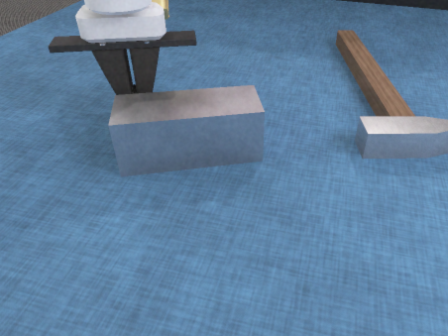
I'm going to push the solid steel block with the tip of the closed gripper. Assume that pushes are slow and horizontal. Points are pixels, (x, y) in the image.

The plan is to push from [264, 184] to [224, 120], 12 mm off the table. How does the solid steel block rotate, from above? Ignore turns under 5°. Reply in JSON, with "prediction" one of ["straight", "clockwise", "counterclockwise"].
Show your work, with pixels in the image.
In the image, it goes mostly up.
The center of mass is at [190, 128]. Projected to the push's height, it's at [191, 141].
The push's line passes right of the center of mass.
Pushing up, right of the center of mass, turns it counterclockwise.
Answer: {"prediction": "counterclockwise"}
